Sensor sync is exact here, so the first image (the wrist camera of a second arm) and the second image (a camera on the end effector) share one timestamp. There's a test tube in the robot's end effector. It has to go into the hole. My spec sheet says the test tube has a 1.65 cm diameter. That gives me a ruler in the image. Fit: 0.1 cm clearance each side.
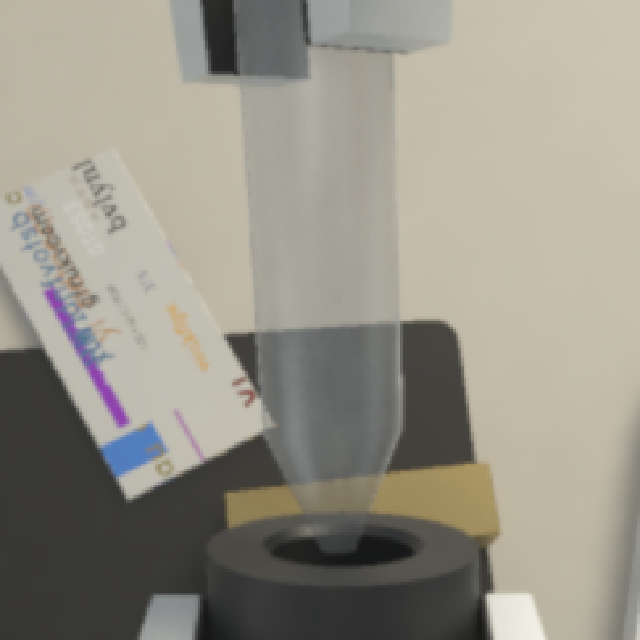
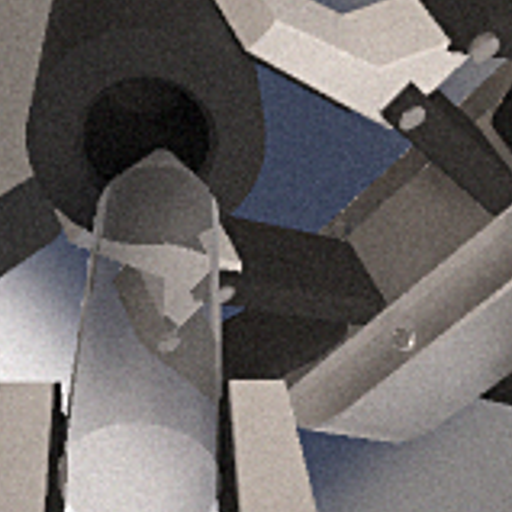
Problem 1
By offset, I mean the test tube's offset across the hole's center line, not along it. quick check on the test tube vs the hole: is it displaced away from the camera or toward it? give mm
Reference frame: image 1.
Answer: toward the camera, 3.5 mm
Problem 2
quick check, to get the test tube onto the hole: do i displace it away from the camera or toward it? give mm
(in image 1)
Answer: away from the camera, 3.5 mm
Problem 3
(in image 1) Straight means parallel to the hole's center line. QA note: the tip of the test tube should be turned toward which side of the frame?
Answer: Left
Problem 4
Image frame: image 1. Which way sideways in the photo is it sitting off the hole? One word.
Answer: left
